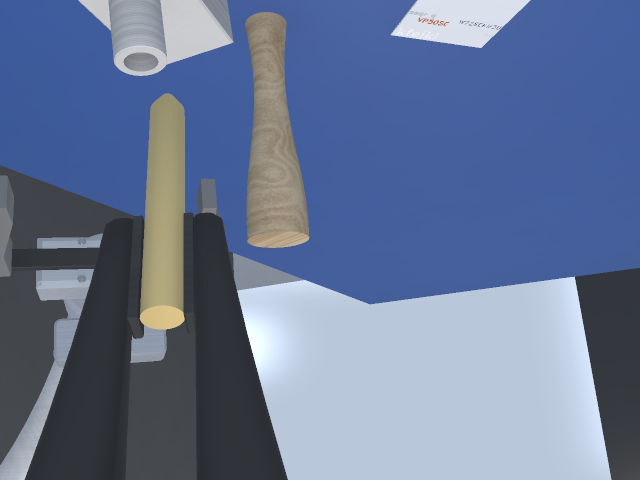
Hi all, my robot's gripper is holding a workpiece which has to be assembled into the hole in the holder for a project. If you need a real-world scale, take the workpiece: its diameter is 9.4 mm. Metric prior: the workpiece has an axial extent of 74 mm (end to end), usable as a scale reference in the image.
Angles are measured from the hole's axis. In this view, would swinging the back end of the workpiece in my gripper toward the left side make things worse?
Yes
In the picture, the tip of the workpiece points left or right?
right
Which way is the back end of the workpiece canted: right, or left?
It's canted left.
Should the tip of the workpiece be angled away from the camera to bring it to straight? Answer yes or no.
no
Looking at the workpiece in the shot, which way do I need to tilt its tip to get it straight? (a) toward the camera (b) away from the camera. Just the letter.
a
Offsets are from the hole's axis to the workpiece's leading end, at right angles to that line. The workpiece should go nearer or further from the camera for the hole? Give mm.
Further, 3.7 mm.
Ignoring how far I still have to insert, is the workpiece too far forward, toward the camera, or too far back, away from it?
It's too far forward.
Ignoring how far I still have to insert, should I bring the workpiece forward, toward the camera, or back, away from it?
I should bring it back.
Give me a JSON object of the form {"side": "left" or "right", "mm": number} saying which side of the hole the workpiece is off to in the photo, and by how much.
{"side": "right", "mm": 6.4}
